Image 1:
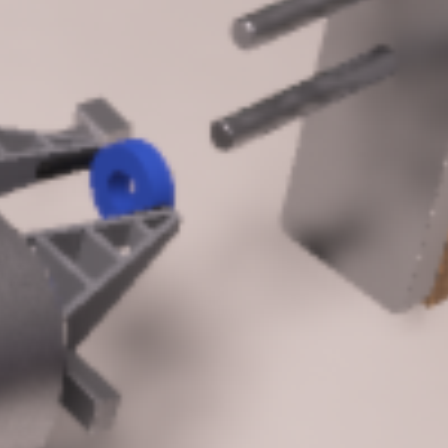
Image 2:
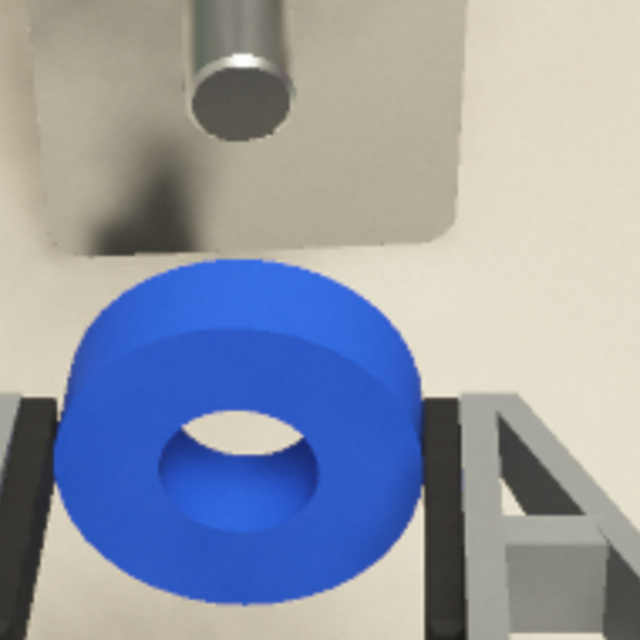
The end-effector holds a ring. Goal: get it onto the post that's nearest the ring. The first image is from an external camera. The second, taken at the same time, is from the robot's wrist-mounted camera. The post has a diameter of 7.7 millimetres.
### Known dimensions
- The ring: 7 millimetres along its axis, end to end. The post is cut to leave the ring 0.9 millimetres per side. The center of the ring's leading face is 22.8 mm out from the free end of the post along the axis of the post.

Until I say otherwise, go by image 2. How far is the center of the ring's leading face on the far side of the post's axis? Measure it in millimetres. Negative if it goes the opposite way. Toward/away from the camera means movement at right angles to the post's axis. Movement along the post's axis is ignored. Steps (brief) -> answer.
Image 2: leading end at (245, 397), post at (241, 103)
Image 1: leading end at (143, 184), post at (220, 137)
Let g be the gap along the axis, d the offset away from image 2's camera, and s the offset to the right in image 2
s ≈ -0.5 mm
In image 2 it looks 18.0 mm out along the axis: 0.64 g + 0.77 d = 18.0
In image 1 it looks 2.5 mm across the axis (down is positive): 0.65 d + 0.76 s = 2.5
Solving: g = 22.8 mm, d = 4.4 mm
Answer: +4.4

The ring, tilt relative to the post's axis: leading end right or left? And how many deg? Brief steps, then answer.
Leading end at (245, 397)
10 mm back along its center line: (235, 512)
If it were straight, that would be at (250, 525)
The difference has a component of 15.0 px left
At about 17.36 px/mm, that's 15.0 / 17.36 = 0.9 mm
Its back end leans asin(0.9 / 10) = 5° that way, so its leading end points right
Answer: 5 degrees right

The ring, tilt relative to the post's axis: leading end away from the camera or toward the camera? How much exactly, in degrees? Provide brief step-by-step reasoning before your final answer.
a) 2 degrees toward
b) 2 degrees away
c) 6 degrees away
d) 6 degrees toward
If it were straight, the ring would be seen about 47° from end-on
It's seen about 41° from end-on
Its back end leans 47 - 41 = 6° toward the camera, so its leading end points away from the camera
Answer: c

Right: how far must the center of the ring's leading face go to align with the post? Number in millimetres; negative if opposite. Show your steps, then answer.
Leading end at (245, 397), post at (241, 103)
Gap along the axis ≈ 22.8 mm
Pushed straight on, it lands at (235, 152)
Its miss has a component of 7.3 px left
Scale that way ≈ 14.55 px/mm
Offset = 7.3 / 14.55 = 0.5 mm
Answer: +0.5
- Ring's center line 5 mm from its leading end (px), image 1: (126, 189)
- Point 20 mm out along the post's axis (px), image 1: (157, 166)
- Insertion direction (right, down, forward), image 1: [0.82, -0.33, 0.47]
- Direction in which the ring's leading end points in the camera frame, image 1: [0.86, -0.20, 0.48]
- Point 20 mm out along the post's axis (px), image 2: (250, 313)
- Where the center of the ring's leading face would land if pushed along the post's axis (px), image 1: (215, 151)
